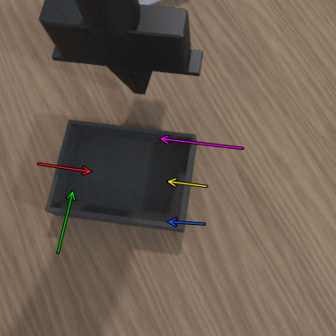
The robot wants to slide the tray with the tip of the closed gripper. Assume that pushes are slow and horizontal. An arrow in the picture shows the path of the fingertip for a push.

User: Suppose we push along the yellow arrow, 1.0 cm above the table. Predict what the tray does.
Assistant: It slides along with almost no turn.
